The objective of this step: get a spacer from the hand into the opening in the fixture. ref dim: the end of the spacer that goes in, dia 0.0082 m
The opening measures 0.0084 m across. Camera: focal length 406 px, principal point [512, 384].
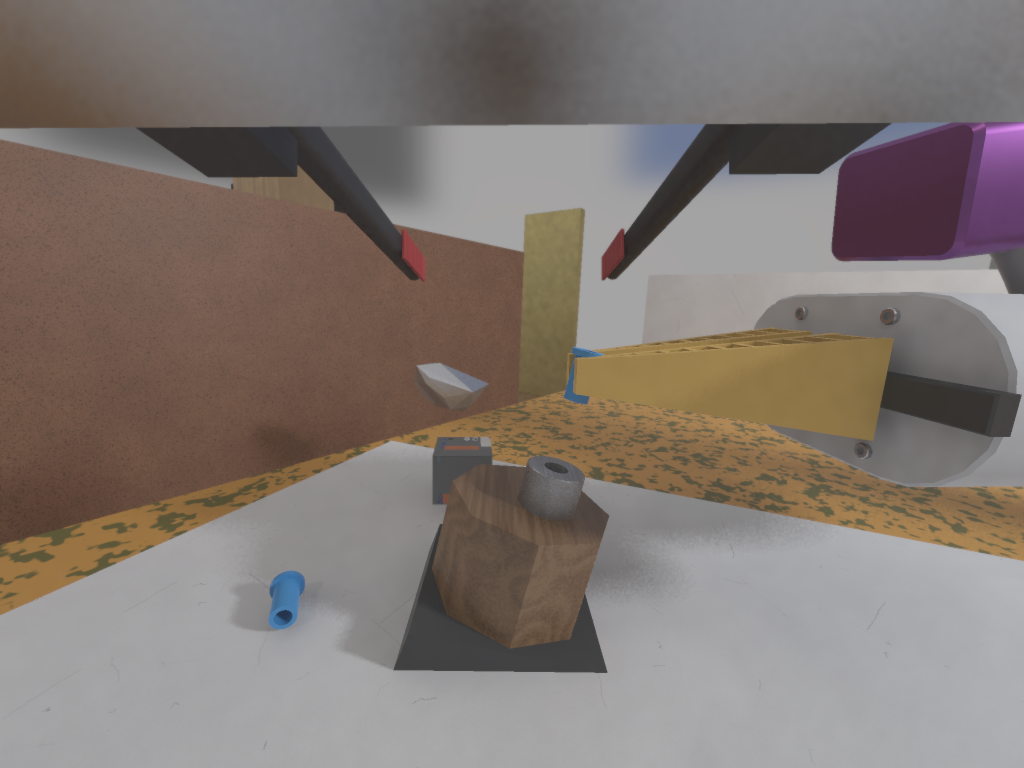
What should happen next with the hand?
It's lined up and straight, so guide it straight in.
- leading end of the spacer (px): [575, 400]
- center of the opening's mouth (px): [556, 467]
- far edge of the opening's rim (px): [557, 463]
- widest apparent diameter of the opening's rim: 25 px
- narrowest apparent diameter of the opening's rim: 8 px
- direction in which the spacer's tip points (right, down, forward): [-0.24, 0.95, 0.18]
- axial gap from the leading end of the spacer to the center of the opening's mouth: 24.4 mm
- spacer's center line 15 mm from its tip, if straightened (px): [588, 356]
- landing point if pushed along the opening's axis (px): [556, 467]
